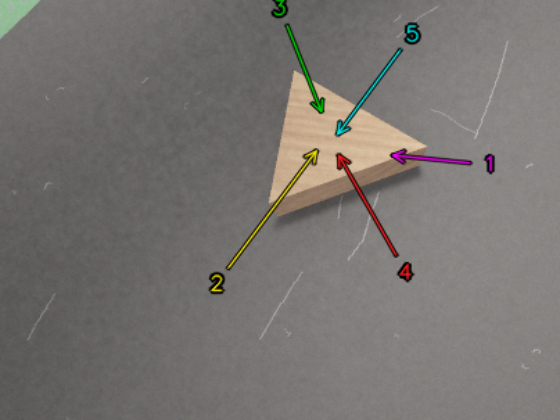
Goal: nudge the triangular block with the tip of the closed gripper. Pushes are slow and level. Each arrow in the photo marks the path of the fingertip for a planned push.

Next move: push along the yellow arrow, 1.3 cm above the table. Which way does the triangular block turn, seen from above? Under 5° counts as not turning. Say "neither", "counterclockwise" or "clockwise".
clockwise
